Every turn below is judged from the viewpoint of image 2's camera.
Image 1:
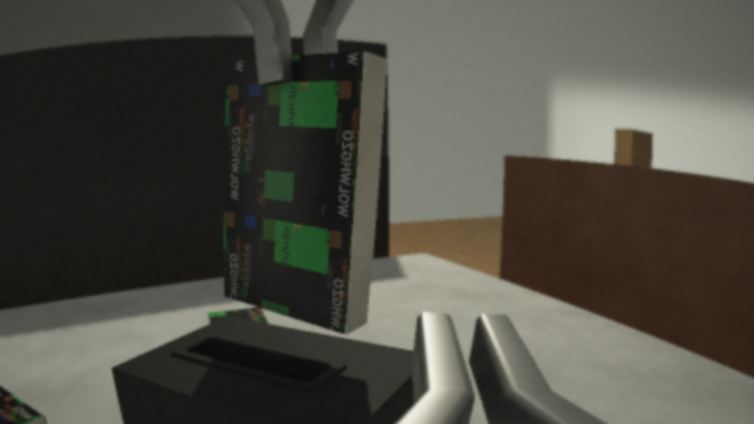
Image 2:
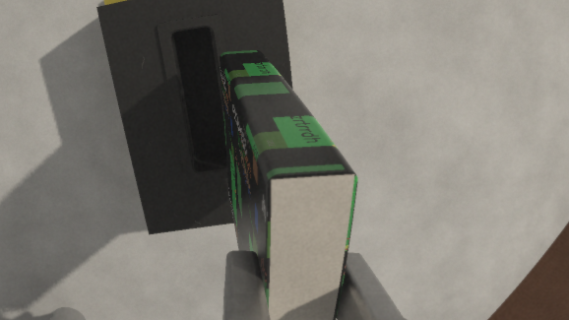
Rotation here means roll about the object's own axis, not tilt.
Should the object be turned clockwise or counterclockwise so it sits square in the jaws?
Clockwise
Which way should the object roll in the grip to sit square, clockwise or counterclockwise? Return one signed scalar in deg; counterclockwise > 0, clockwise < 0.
-6
